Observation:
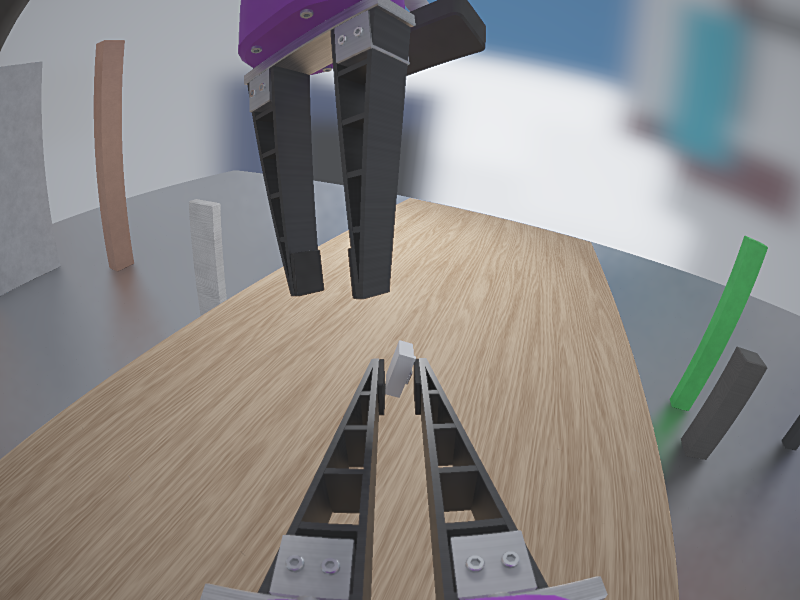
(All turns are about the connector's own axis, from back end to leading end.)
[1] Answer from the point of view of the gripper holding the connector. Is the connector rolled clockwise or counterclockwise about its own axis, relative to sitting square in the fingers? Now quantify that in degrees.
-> Clockwise, 19°
